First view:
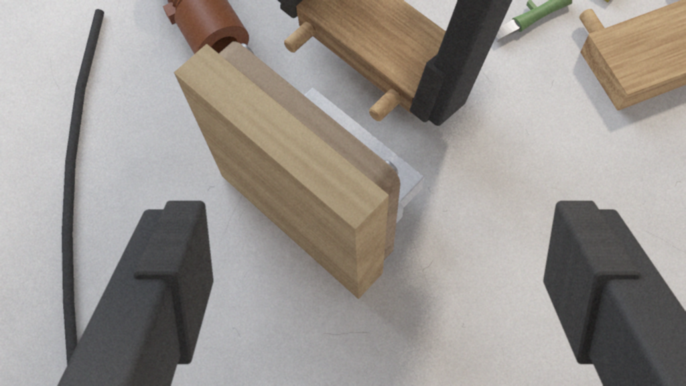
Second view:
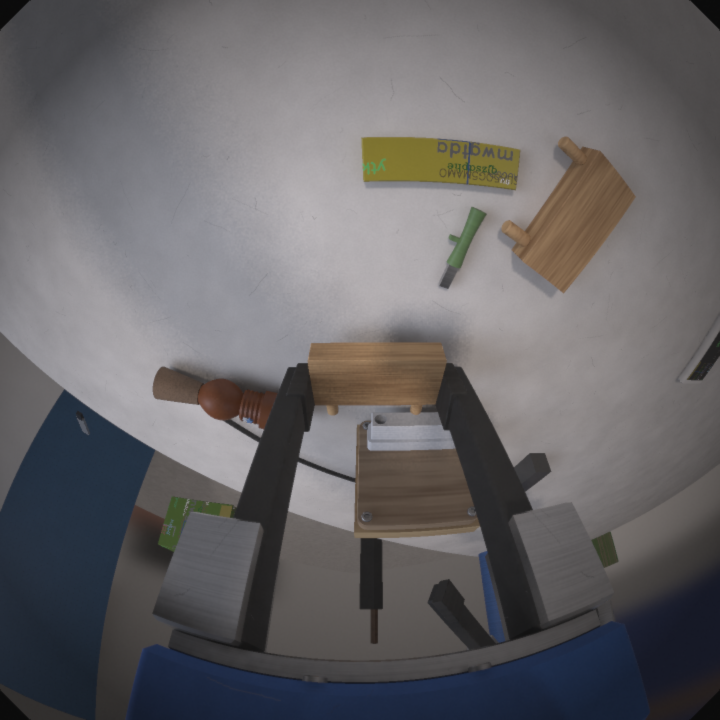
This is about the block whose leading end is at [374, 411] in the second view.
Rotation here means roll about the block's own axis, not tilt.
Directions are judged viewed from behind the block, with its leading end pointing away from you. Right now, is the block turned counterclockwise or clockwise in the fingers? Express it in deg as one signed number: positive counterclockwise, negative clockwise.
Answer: 0
